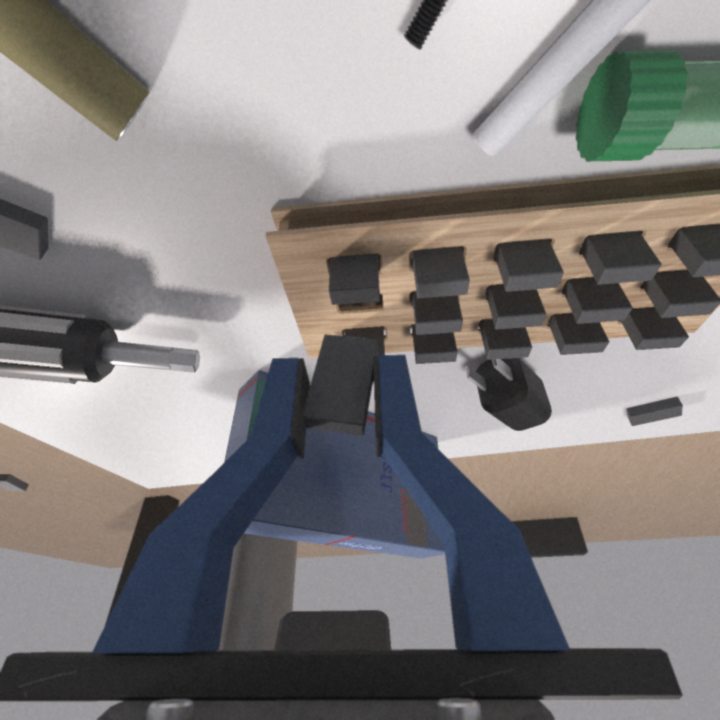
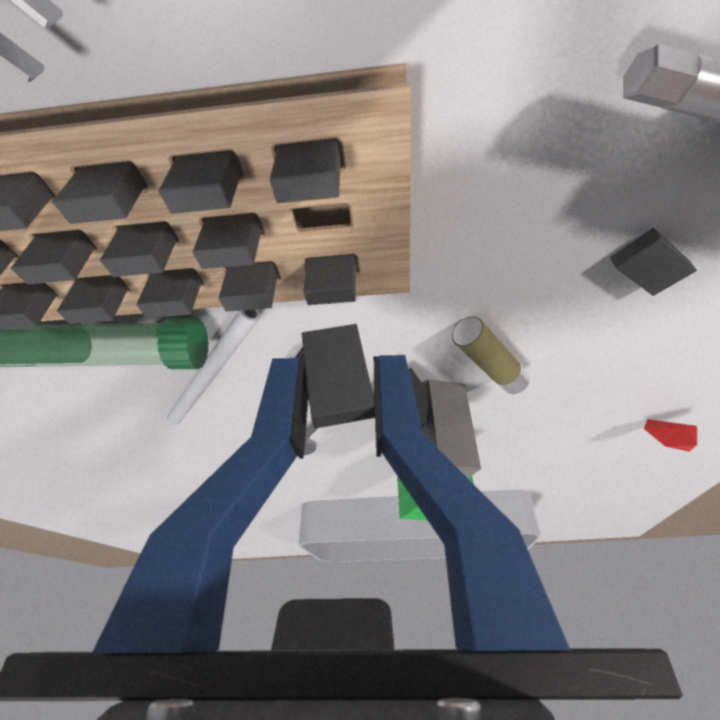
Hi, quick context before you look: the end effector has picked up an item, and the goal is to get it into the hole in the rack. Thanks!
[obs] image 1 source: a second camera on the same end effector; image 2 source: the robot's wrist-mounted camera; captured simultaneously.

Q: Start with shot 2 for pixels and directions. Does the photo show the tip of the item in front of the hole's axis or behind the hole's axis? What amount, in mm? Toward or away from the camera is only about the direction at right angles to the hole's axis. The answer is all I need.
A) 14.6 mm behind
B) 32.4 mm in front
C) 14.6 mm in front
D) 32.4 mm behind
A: A
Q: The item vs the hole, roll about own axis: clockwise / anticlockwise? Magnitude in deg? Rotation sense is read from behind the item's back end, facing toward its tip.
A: 4° clockwise
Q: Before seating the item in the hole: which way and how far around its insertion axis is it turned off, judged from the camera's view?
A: clockwise 4°
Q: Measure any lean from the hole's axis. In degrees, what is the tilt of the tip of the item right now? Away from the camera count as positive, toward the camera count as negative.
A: +2°
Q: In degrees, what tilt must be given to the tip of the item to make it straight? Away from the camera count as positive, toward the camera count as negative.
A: -2°
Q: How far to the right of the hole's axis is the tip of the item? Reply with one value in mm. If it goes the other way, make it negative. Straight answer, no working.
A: 4.3
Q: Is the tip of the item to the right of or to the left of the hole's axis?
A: Right
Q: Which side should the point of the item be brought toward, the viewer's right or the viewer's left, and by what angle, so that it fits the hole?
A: The viewer's right, 10°
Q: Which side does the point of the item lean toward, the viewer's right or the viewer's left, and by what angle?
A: The viewer's left, 10°
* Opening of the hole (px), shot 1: [360, 303]
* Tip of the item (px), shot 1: [351, 342]
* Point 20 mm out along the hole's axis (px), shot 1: [360, 349]
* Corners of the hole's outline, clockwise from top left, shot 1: [335, 298], [382, 294], [383, 309], [339, 312]
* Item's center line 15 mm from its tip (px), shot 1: [341, 389]
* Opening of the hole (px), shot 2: [321, 219]
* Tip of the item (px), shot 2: [330, 334]
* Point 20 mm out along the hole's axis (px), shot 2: [317, 267]
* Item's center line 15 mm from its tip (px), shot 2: [338, 380]
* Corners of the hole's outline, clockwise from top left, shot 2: [290, 210], [348, 204], [352, 228], [296, 233]
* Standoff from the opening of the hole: 29.2 mm
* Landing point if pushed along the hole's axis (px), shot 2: [333, 261]
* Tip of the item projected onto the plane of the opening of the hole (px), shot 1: [352, 270]
